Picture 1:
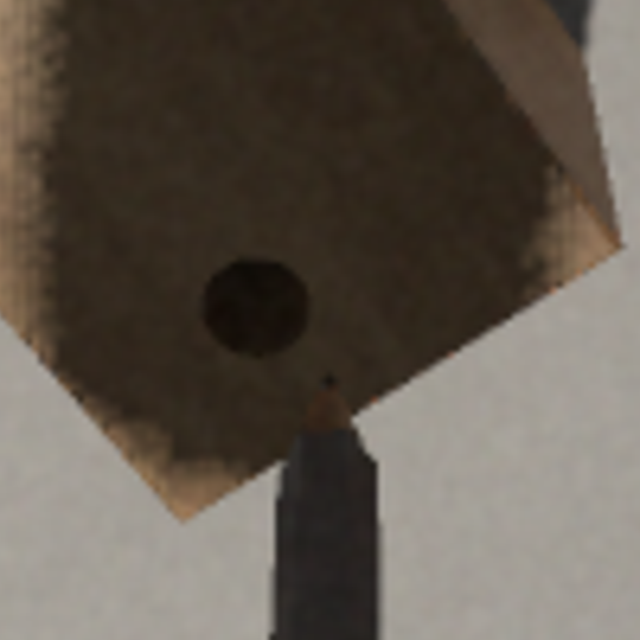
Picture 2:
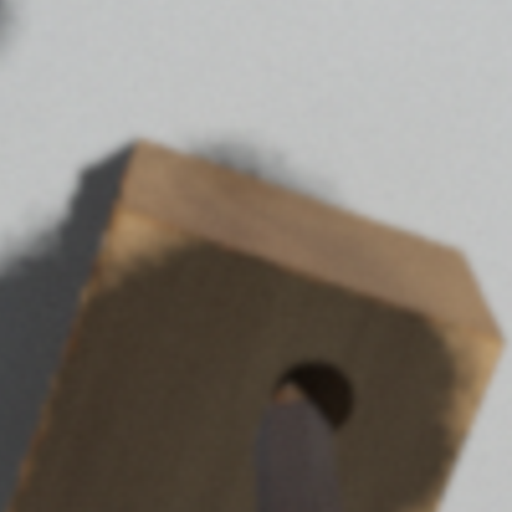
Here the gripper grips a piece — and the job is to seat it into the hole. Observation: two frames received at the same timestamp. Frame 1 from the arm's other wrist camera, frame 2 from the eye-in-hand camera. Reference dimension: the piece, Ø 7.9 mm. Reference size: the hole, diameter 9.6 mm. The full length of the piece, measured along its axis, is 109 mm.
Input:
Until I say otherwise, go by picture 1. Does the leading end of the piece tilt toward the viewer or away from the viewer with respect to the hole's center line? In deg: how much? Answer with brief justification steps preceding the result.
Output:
If it were straight, the piece would be seen about 28° from end-on
It's seen about 28° from end-on
Its tail end leans 28 - 28 = 0°
Final answer: 0°

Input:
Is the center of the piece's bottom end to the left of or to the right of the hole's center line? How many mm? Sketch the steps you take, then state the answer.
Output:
Leading end at (329, 377), hole at (256, 308)
Gap along the axis ≈ 12.1 mm
Pushed straight in, it lands at (330, 312)
Its miss has a component of 73.9 px to the right
Scale that way ≈ 11.49 px/mm
Offset = 73.9 / 11.49 = 6.4 mm
Final answer: 6.4 mm right
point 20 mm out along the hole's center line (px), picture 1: (249, 419)
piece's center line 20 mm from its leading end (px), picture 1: (327, 500)
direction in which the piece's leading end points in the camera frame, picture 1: [0.00, -0.53, 0.85]
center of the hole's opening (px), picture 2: (314, 399)
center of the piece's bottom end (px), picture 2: (288, 386)
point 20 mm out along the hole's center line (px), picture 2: (321, 458)
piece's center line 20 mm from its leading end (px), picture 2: (293, 449)
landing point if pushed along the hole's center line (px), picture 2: (285, 354)
